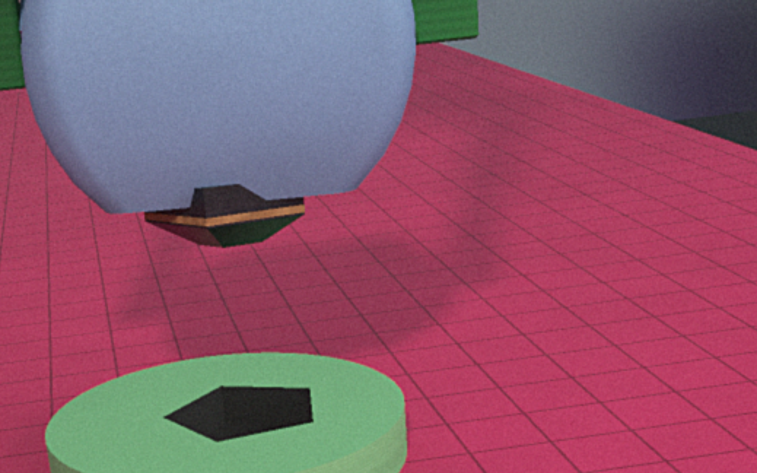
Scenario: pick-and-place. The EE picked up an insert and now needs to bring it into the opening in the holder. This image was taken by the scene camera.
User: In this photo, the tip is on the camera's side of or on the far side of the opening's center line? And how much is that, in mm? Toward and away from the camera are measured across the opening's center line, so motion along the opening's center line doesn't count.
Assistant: Camera's side, 2.9 mm
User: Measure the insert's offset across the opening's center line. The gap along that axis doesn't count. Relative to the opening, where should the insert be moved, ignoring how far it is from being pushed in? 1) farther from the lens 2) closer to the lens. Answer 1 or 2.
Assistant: 1
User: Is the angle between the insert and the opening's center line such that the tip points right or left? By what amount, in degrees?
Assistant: Left, 1 deg
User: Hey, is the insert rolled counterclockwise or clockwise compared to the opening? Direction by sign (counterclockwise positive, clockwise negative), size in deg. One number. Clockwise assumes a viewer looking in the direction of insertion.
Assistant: +4
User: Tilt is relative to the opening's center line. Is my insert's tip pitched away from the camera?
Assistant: No.
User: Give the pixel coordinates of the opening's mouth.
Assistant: (244, 410)
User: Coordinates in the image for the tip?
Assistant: (233, 241)
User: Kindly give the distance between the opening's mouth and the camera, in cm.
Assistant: 23.3 cm
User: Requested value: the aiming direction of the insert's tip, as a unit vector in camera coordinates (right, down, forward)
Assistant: [0.09, 0.95, 0.30]
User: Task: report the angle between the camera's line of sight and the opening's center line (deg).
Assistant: 69 deg
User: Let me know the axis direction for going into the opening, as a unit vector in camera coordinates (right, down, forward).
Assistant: [0.10, 0.92, 0.37]
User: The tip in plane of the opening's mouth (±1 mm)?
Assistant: No
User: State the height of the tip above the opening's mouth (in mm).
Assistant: 29.9 mm
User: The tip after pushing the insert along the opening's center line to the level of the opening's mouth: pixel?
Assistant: (250, 415)
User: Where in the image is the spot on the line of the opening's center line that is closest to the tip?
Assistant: (227, 238)
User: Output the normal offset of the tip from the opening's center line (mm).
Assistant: 3.0 mm
